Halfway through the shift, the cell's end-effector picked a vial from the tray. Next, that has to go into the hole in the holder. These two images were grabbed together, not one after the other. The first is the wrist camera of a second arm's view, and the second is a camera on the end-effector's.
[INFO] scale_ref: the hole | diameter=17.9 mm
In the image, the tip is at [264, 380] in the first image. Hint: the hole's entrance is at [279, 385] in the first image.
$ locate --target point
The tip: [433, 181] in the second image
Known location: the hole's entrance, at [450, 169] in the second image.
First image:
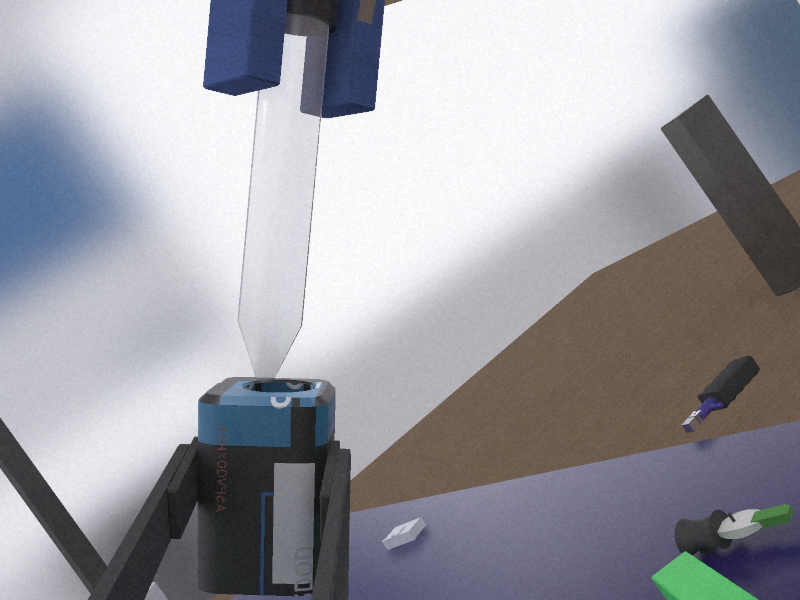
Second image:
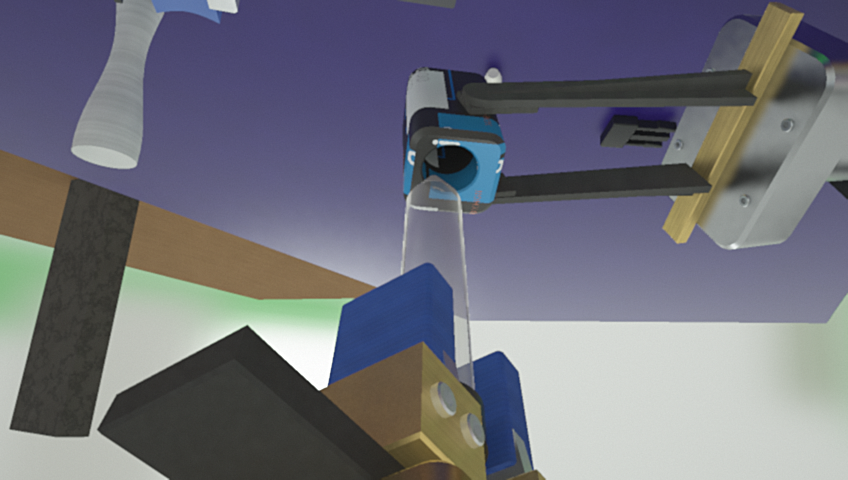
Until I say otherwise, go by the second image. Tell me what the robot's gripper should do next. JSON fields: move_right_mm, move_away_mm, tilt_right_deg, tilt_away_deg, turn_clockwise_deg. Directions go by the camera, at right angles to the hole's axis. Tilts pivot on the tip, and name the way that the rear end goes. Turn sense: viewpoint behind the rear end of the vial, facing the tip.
{"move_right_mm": 5.6, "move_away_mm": -3.3, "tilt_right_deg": 2, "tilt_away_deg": 4, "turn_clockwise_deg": 0}
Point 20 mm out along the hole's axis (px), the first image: [280, 307]
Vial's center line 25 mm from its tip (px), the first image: [273, 284]
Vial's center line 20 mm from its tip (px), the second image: [433, 214]
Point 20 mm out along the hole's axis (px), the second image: [455, 206]
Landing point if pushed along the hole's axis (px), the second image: [433, 180]
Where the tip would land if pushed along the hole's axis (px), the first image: [264, 382]

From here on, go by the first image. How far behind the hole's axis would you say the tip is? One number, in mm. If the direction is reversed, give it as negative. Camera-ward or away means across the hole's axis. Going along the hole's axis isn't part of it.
+5.4

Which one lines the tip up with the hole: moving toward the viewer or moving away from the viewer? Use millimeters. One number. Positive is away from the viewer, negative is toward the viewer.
-5.4
